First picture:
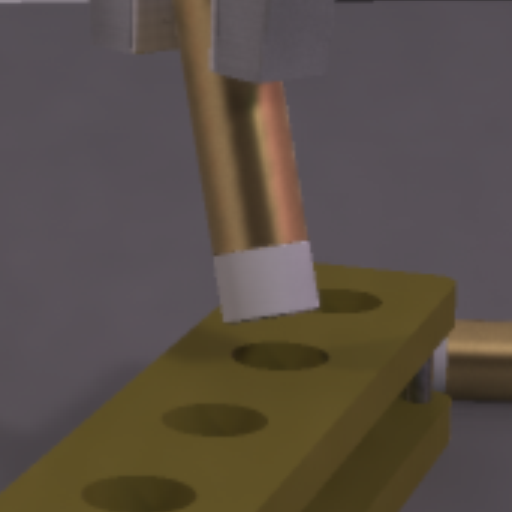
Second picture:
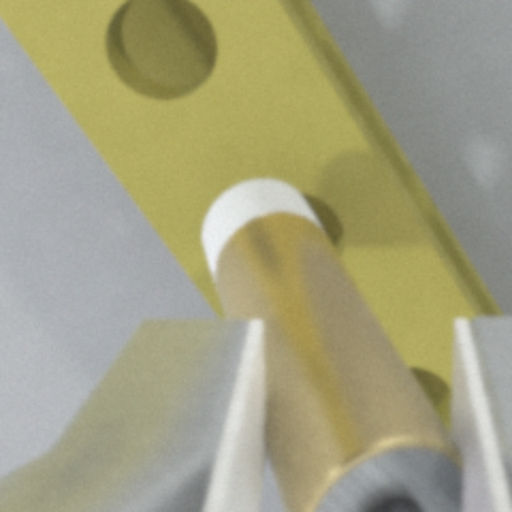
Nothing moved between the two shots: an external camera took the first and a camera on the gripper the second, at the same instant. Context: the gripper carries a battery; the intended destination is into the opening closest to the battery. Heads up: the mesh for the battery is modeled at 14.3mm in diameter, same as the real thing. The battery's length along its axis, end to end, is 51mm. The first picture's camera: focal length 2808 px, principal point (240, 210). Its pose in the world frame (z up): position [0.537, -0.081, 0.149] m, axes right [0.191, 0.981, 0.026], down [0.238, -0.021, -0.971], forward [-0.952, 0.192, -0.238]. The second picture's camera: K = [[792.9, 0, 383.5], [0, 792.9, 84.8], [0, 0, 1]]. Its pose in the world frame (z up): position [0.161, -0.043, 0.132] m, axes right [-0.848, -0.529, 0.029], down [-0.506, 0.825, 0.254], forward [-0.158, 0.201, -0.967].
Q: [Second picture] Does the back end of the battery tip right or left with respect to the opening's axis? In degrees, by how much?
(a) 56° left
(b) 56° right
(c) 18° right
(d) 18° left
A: c

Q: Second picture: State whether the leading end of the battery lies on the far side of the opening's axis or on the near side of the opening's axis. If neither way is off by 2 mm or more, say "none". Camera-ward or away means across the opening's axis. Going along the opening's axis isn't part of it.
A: near side

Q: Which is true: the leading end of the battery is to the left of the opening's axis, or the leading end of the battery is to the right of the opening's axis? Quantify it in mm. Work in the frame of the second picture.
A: 5.1 mm left

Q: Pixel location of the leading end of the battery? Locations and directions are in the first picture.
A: (272, 317)

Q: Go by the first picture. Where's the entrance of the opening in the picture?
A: (279, 356)

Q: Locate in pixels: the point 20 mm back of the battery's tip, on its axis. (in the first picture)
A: (250, 182)

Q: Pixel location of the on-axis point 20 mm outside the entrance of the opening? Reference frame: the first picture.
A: (283, 226)

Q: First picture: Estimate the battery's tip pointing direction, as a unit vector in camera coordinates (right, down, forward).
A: [0.16, 0.99, -0.02]

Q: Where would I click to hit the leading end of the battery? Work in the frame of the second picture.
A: (257, 228)

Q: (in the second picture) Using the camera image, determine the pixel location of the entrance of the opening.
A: (293, 240)

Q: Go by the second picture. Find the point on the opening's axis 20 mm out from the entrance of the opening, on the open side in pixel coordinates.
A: (279, 315)

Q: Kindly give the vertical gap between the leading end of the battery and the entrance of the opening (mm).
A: 7.9

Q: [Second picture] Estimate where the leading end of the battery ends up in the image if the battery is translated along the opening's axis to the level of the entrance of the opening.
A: (264, 204)

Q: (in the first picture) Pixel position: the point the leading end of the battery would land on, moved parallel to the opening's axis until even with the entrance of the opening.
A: (270, 368)

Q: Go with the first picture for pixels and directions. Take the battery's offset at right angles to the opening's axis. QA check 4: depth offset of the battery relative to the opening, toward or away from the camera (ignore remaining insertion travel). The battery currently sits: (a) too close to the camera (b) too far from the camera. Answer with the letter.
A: a

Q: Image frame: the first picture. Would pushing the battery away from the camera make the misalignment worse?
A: No

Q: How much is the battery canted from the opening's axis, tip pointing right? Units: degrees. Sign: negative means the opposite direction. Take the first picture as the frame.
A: 11

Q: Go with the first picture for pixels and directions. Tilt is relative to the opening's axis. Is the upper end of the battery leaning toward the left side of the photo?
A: Yes
